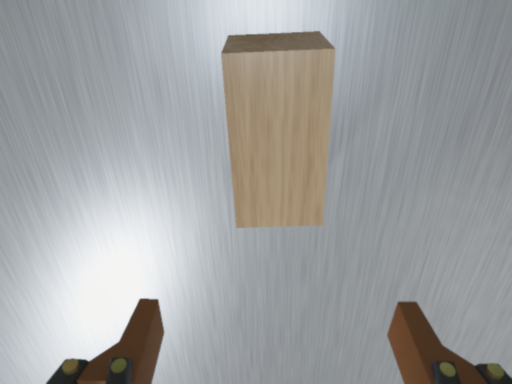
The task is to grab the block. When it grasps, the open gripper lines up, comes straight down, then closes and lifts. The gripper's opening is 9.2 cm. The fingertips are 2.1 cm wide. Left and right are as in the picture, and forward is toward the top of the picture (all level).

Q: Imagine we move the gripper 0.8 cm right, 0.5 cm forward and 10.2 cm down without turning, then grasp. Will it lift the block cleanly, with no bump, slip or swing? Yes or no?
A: Yes
